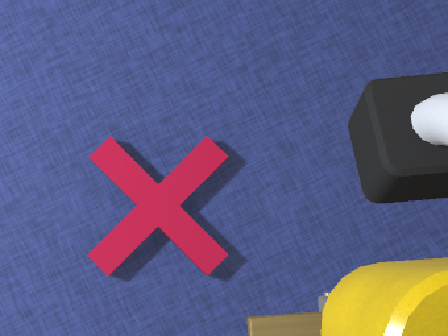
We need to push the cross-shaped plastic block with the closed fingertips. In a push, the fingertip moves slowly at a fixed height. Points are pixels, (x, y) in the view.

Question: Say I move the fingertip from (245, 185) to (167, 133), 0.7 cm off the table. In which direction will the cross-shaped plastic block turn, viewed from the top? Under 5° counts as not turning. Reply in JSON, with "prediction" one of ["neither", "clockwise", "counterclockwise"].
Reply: {"prediction": "counterclockwise"}
